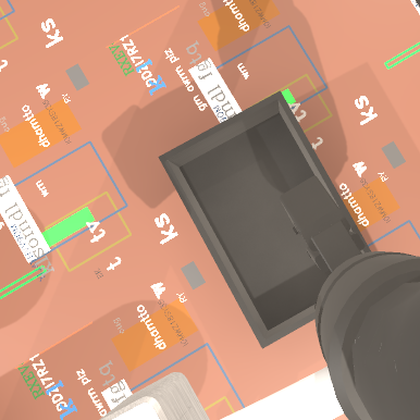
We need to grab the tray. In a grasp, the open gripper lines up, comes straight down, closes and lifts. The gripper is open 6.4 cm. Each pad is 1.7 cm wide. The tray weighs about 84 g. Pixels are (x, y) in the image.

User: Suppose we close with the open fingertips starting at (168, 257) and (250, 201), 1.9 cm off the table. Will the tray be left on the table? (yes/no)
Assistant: no
